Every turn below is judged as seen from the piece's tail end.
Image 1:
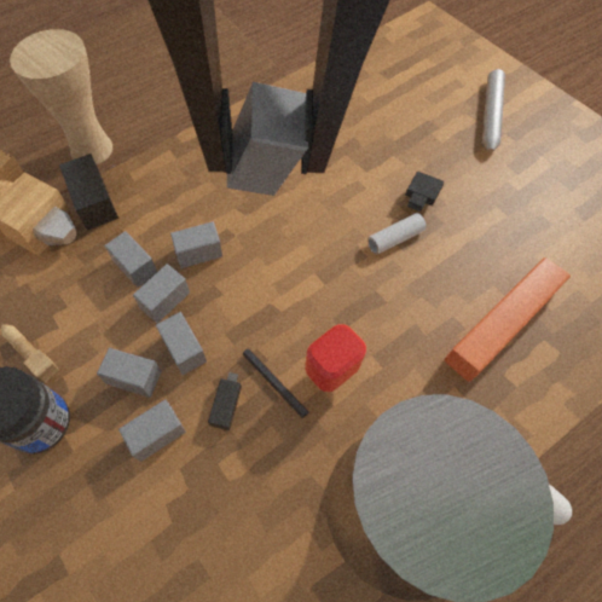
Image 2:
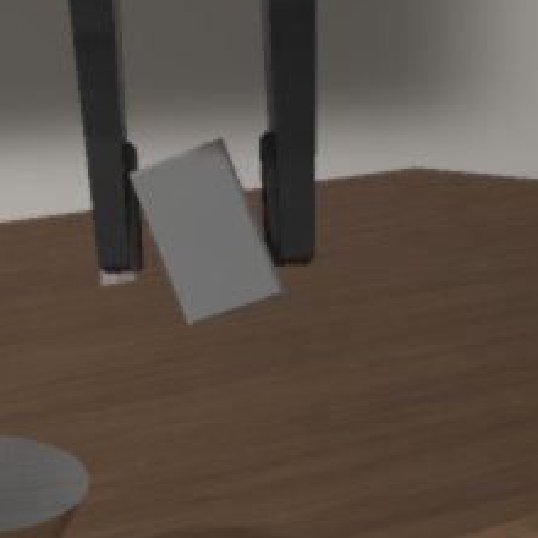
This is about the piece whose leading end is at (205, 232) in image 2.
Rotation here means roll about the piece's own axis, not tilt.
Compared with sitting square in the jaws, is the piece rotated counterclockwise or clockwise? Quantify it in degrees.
18 degrees clockwise
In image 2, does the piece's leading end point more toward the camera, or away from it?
Toward
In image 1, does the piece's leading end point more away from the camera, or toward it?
Away
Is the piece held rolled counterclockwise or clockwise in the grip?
Clockwise
